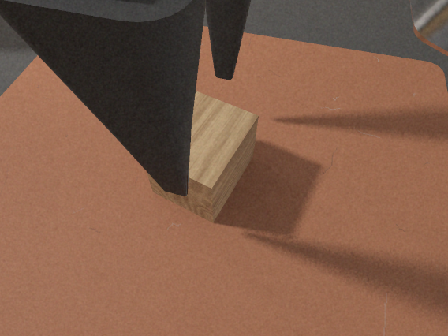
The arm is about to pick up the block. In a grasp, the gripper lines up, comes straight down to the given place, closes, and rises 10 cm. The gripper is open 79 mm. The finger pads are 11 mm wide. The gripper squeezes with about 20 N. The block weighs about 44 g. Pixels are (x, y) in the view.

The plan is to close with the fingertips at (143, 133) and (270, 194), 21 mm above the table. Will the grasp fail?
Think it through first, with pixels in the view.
Way in: clear.
The fingers overlap it by 16 mm from their tips.
Width at the pads: 39 mm
Once gripped, the pads press on it head-on.
Weight: about 44 g
Center of mass: (203, 155), 5 mm horizontally from the middle of where it's gripped
The pads can hold that.
Answer: No
